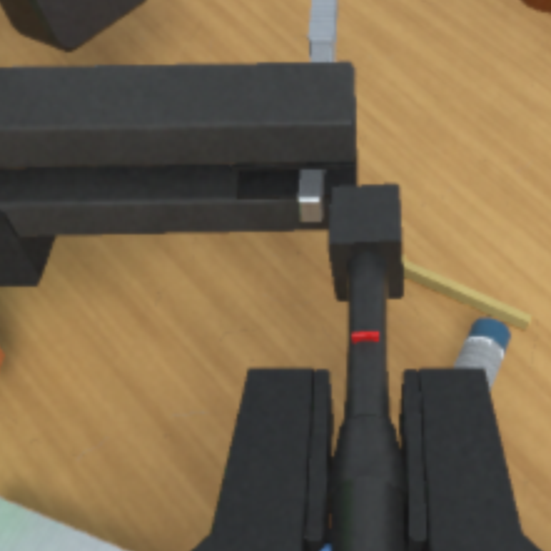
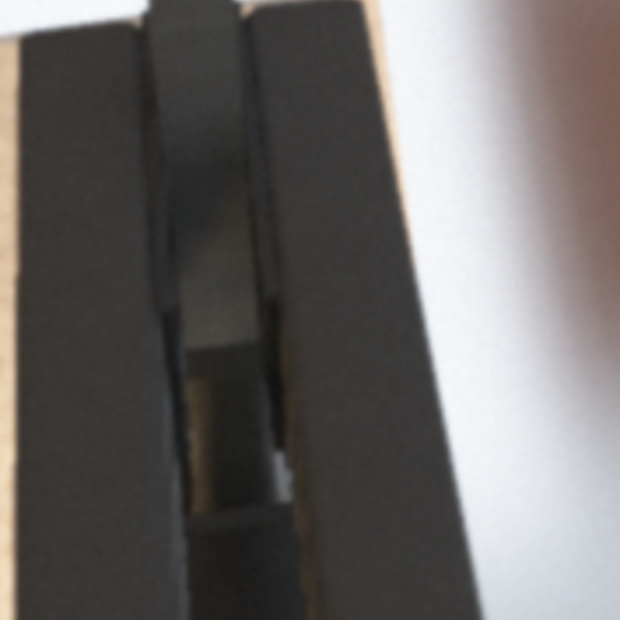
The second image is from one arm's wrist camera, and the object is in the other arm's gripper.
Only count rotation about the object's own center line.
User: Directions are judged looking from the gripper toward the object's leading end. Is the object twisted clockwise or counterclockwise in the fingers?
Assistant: Counterclockwise
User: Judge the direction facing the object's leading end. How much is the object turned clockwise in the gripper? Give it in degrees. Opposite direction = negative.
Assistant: 4
